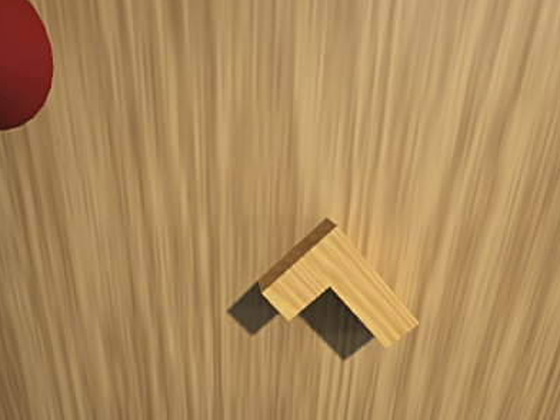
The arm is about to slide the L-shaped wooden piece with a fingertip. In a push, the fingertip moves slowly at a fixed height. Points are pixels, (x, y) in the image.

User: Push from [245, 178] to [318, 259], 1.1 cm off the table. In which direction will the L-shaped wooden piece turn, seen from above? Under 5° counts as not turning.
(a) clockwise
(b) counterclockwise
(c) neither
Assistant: c
